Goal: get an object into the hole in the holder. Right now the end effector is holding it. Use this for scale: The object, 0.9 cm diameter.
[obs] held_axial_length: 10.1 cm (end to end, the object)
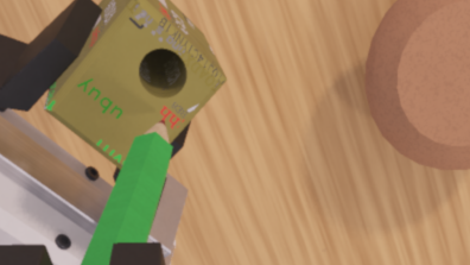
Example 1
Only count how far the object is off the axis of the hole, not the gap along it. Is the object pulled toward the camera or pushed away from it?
pushed

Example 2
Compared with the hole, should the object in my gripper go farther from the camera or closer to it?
It should go closer to the camera.

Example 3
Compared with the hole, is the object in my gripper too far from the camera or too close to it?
It's too far from the camera.

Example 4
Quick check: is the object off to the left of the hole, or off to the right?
It's off to the left.

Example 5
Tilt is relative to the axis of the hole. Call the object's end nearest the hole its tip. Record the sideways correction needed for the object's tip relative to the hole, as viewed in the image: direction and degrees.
Left, 11°

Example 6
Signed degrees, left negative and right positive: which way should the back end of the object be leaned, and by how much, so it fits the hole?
+11°
